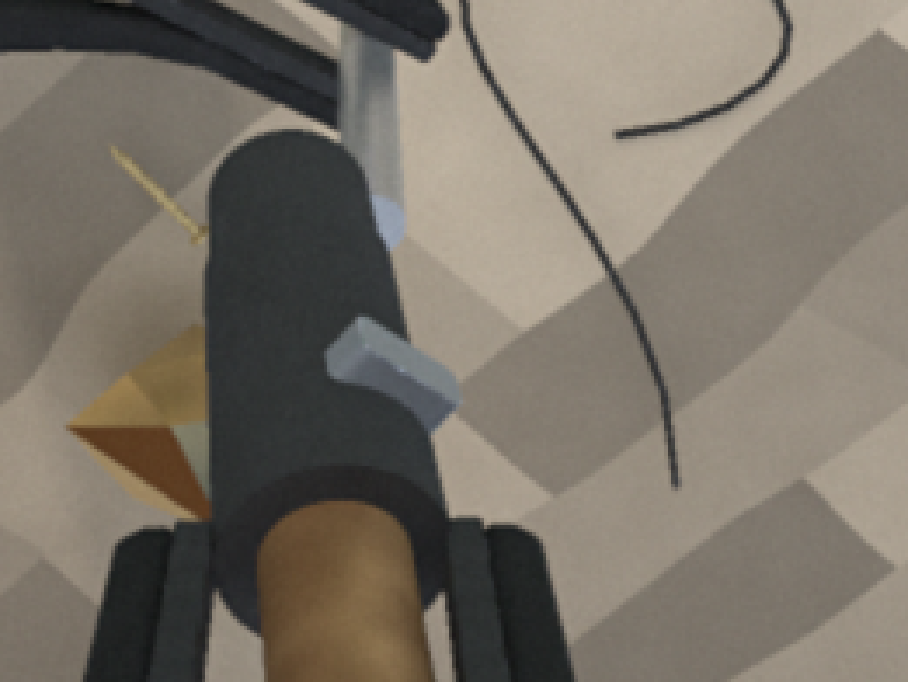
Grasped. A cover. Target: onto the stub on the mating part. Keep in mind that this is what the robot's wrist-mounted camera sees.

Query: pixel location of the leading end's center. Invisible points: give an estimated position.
(288, 199)
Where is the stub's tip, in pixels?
(371, 225)
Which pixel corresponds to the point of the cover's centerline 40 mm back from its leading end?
(335, 567)
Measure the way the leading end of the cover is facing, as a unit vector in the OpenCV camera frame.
[-0.11, -0.47, 0.87]
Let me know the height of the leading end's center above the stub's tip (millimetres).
2.1 mm
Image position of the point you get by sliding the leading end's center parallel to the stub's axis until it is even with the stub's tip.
(289, 185)
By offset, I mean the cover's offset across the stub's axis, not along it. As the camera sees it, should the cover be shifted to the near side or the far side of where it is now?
the far side
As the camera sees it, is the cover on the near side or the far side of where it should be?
the near side
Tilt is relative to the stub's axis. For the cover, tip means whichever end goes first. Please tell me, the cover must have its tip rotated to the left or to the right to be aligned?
To the right.
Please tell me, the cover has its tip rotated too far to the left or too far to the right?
Too far to the left.
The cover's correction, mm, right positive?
6.4 mm
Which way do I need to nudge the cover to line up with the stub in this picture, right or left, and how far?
Right, 6.4 mm
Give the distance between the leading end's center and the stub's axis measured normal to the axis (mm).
7.2 mm
